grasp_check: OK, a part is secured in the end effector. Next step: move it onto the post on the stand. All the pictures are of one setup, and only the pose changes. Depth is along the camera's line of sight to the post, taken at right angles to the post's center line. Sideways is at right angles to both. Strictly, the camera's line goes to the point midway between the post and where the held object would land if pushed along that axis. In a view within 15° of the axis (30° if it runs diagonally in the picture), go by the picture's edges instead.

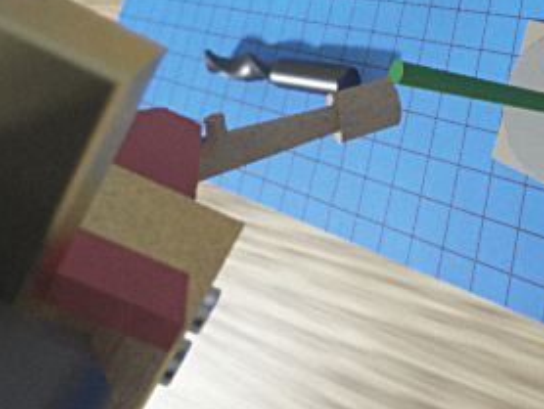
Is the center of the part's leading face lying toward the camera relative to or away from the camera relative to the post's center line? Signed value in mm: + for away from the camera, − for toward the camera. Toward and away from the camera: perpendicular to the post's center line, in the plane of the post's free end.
-8
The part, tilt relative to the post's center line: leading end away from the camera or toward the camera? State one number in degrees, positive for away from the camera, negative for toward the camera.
-18
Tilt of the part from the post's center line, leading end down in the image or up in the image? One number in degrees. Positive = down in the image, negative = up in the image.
-25

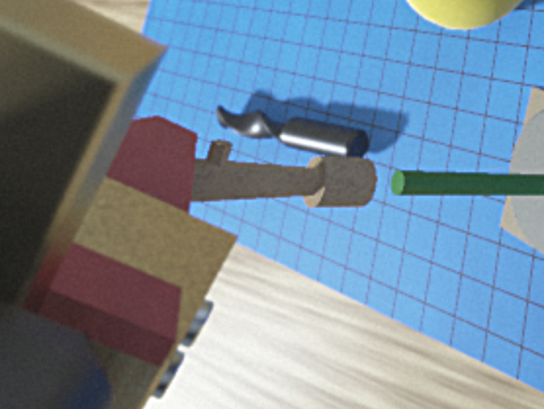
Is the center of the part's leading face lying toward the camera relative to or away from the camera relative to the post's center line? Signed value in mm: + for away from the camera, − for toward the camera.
0
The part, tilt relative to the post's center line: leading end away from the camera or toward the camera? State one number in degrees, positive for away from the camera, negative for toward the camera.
0
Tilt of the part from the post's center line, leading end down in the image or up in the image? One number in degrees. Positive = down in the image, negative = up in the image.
0

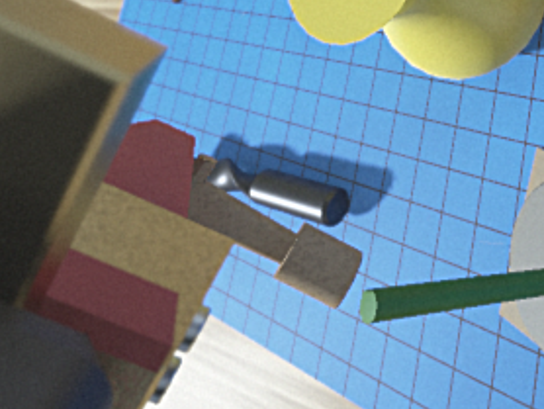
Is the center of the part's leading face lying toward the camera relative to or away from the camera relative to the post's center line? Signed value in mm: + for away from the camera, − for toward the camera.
2
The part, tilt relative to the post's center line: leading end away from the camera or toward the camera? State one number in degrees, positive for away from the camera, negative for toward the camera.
-20
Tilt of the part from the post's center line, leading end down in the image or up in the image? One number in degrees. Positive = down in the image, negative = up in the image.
29

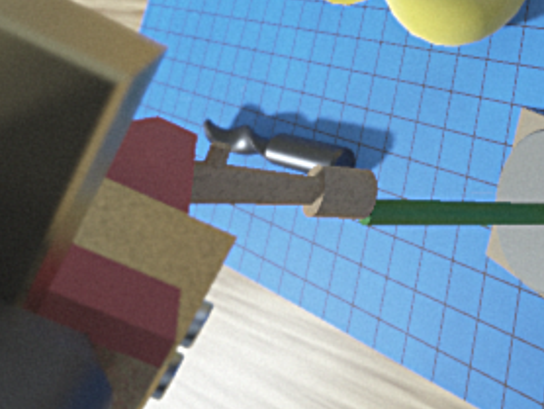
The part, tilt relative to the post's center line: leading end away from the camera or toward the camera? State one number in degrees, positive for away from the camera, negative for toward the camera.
-1
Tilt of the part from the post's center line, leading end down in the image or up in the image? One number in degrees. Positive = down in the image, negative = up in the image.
2

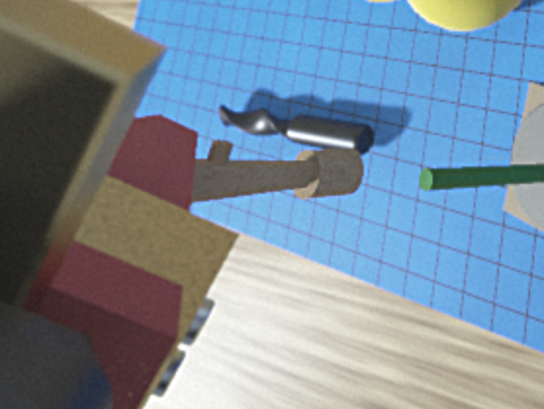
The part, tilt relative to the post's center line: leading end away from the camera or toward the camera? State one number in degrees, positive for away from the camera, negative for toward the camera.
6
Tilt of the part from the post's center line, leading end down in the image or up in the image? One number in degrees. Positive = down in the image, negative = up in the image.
-1

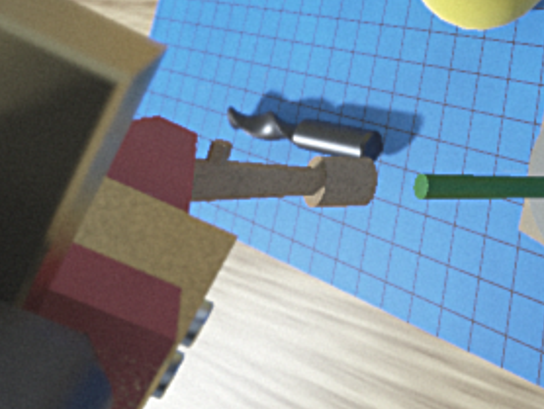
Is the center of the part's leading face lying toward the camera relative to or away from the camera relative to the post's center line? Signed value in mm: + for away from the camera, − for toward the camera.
6
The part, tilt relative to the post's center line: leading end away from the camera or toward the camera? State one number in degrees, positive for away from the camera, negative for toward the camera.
0
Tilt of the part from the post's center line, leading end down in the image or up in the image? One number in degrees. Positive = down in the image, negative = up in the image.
0

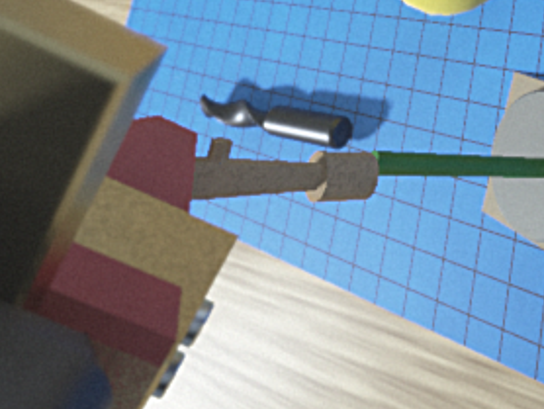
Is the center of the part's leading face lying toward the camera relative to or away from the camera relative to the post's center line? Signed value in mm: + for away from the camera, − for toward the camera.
-3
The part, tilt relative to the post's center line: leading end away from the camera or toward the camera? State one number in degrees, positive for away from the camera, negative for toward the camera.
-1
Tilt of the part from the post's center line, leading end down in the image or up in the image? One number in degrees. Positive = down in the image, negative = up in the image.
-1

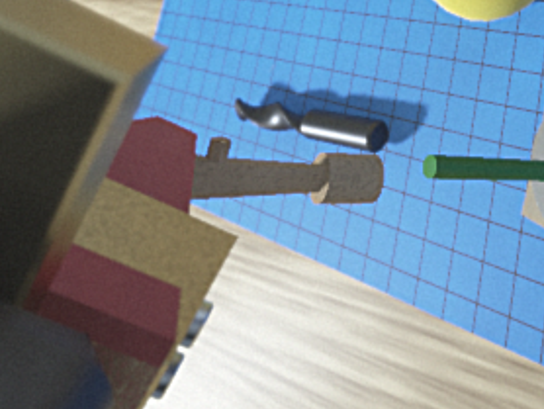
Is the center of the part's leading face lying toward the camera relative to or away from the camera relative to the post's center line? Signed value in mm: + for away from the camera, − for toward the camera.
0
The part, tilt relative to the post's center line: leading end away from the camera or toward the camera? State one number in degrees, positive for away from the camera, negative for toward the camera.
-5
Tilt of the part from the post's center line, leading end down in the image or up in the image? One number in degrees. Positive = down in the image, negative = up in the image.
-1
